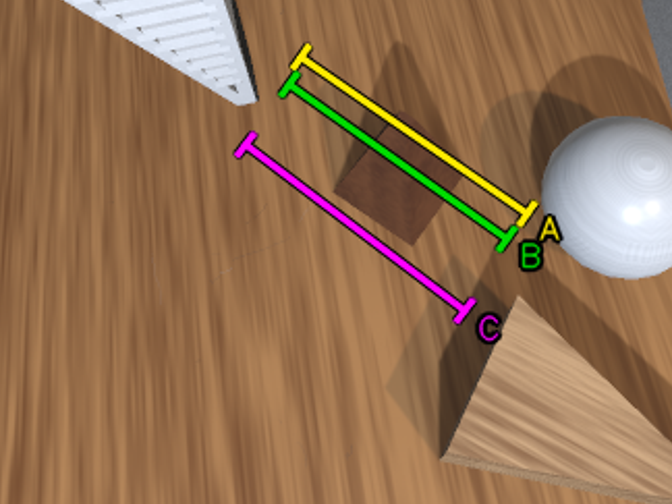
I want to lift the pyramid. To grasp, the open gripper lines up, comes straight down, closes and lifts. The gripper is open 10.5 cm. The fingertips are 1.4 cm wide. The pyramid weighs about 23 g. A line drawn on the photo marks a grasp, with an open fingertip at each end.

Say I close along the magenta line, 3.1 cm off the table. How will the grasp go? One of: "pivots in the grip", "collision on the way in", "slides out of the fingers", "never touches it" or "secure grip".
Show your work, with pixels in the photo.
Open fingertips: (245, 144) and (464, 310)
Way in: clear.
Between the pads: nothing. They close 1.7 cm to the side of it.
Answer: never touches it
